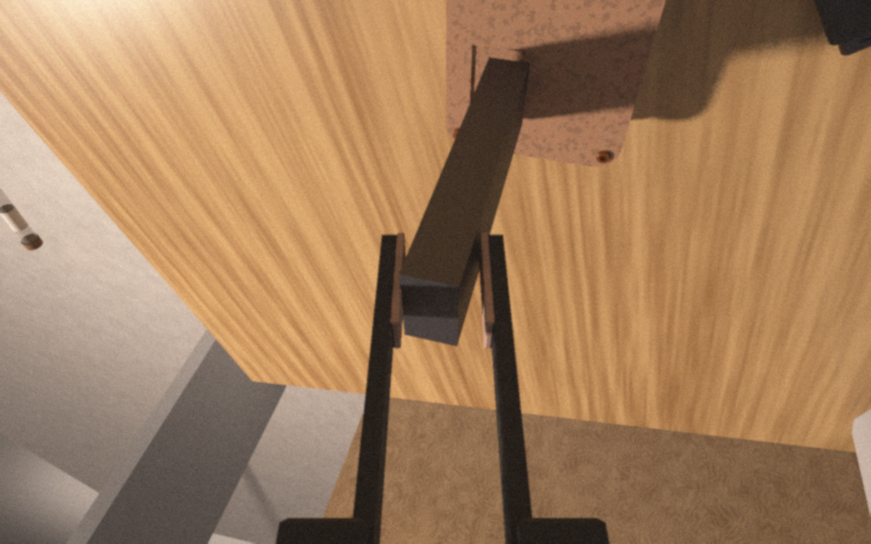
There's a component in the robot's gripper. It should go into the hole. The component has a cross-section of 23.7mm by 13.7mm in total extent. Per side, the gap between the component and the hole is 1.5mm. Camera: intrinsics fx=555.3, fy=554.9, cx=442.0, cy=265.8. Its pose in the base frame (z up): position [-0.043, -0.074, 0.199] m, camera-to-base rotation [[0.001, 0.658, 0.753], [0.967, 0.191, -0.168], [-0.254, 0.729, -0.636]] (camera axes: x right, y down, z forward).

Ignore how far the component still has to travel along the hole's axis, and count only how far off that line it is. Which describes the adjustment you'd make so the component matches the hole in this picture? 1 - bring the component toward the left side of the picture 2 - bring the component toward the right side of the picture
1

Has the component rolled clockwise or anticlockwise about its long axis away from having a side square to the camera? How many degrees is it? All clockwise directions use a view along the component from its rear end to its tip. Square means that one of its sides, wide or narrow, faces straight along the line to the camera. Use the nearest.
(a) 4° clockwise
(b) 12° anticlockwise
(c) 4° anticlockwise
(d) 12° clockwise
b

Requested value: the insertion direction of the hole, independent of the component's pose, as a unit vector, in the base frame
[0.00, 0.00, -1.00]

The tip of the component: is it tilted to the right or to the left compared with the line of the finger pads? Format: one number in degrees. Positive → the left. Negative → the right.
-15

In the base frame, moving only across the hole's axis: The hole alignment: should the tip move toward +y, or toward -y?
-y

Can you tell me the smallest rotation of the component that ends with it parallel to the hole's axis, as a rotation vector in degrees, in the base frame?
[0, 0, 0]
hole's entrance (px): [496, 86]
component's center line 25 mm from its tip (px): [491, 134]
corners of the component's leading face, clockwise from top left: [488, 57], [530, 62], [522, 124], [484, 118]
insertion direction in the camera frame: [0.25, -0.73, 0.64]
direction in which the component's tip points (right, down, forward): [0.26, -0.73, 0.63]
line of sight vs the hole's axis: 32°
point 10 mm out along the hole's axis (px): [490, 102]
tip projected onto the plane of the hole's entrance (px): [507, 88]
